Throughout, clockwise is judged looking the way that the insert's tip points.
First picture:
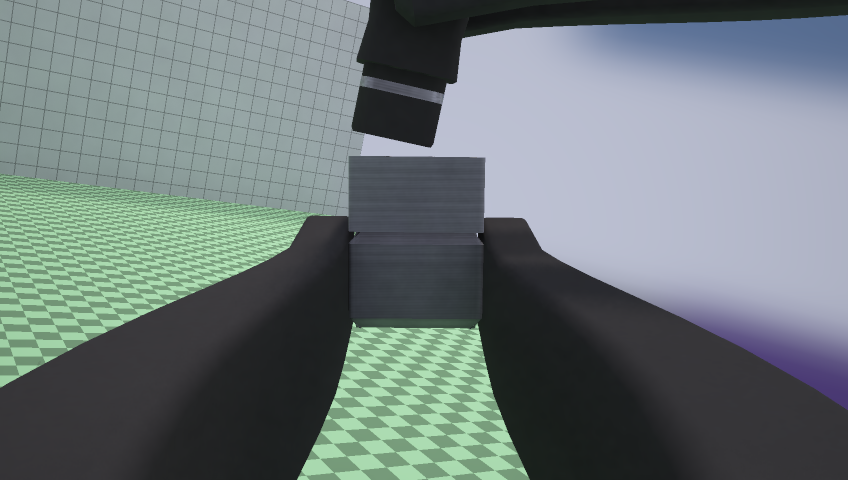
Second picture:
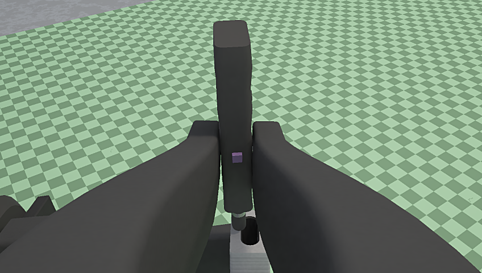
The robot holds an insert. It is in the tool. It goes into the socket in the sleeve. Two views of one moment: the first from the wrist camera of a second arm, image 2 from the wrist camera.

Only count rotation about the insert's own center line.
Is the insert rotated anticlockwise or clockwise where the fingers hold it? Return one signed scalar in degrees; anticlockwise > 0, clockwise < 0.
4
